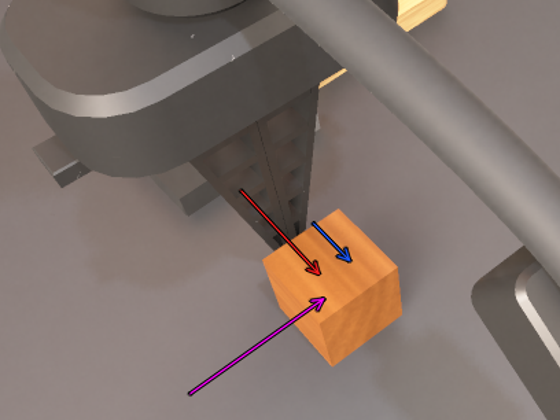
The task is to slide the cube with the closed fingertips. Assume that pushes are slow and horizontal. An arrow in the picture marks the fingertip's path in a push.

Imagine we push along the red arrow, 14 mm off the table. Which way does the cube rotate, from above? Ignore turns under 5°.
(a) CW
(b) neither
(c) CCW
b
